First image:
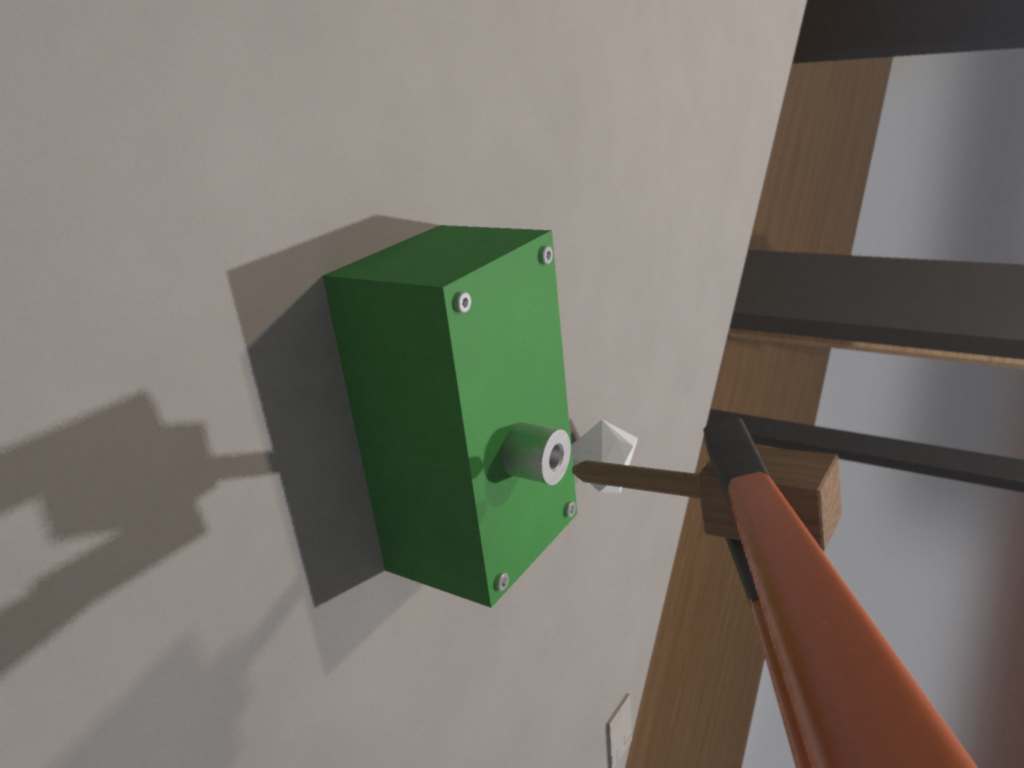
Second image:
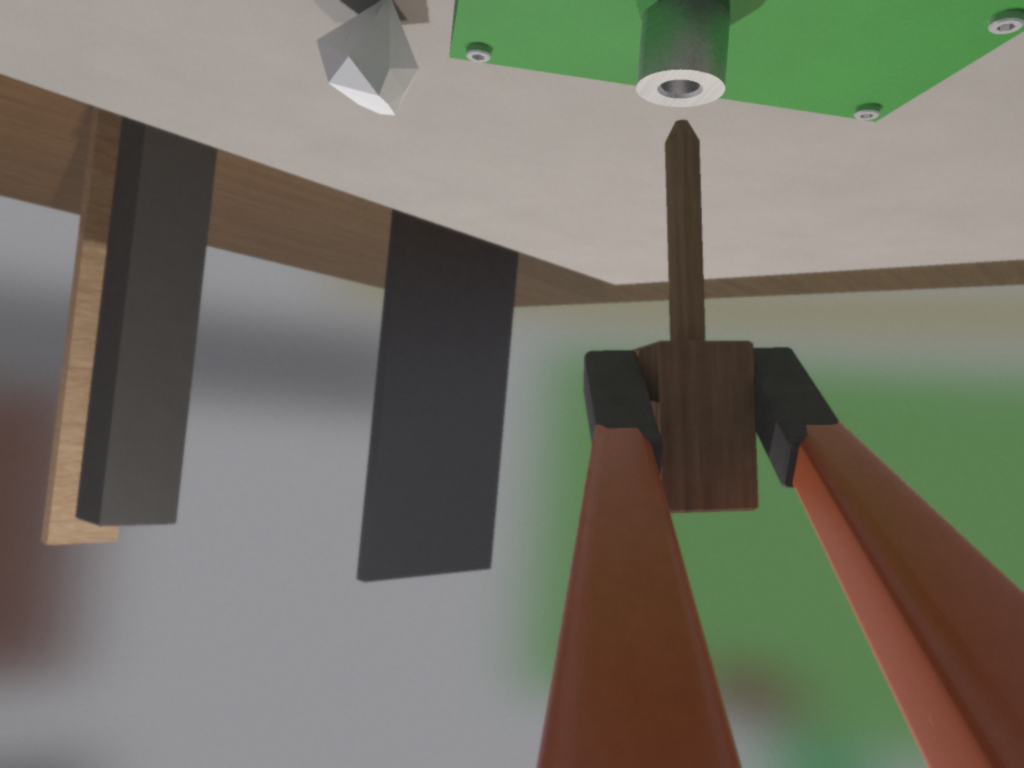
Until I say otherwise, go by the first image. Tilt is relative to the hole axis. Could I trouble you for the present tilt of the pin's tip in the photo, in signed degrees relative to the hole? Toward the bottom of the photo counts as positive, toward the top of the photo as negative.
+4.5°
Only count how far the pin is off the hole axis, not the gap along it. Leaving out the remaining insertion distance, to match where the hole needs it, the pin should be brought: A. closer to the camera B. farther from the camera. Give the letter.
B
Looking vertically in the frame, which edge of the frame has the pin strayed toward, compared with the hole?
The bottom edge
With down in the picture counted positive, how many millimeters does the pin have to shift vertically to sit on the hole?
-2.2 mm
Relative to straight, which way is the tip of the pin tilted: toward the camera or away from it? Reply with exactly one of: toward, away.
away
